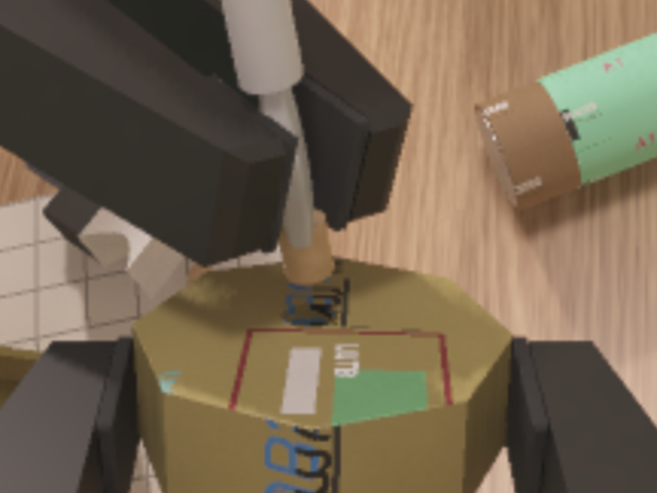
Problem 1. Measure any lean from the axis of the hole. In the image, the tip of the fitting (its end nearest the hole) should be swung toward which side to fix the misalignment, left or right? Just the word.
left
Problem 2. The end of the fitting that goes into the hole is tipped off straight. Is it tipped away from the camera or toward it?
away
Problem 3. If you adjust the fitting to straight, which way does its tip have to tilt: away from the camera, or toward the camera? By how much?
Toward the camera, 9 degrees
